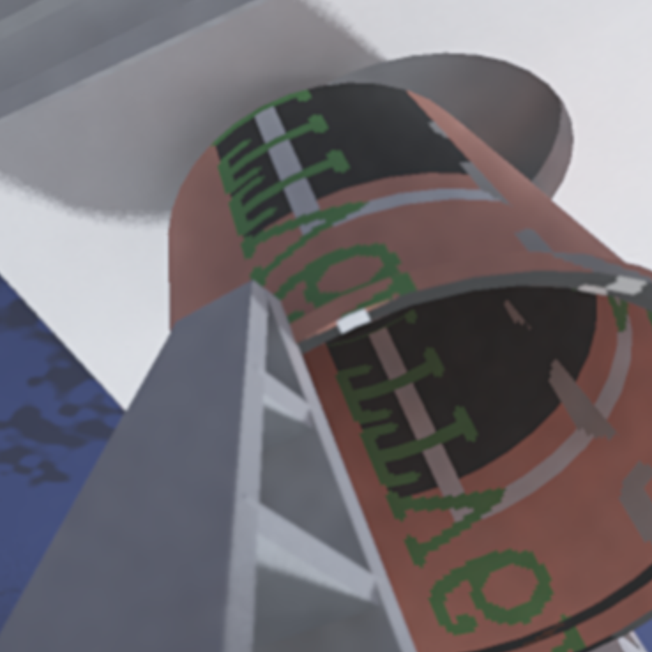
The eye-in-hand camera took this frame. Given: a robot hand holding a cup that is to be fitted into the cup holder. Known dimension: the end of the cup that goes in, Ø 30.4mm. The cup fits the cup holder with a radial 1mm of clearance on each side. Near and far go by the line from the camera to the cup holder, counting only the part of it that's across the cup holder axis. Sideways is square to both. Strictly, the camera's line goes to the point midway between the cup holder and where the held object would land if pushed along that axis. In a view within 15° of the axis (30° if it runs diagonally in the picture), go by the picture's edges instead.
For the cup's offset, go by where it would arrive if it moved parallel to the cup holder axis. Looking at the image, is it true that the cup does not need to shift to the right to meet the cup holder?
No
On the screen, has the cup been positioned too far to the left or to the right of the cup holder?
It has been positioned too far to the left.
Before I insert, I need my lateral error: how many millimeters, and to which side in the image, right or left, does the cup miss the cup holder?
8 mm, left
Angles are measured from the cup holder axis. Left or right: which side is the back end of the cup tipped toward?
Right
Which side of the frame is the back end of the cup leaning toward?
Right
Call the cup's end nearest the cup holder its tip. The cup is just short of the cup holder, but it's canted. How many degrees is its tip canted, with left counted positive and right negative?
+7.4°
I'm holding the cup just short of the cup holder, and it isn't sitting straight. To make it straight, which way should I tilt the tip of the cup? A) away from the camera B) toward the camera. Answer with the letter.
B
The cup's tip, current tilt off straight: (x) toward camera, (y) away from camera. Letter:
y
